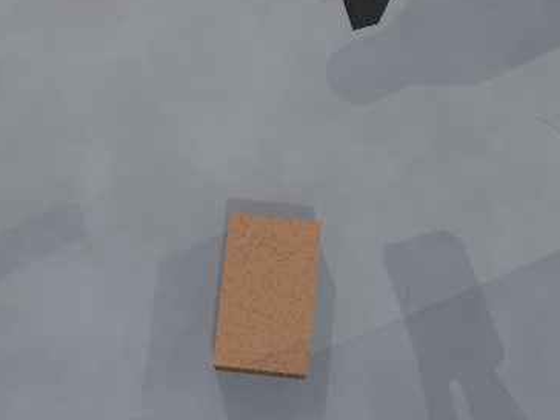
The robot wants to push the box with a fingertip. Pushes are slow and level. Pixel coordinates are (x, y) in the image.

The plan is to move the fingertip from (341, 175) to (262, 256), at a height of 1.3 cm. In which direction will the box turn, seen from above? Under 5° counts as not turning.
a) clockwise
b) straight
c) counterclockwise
c
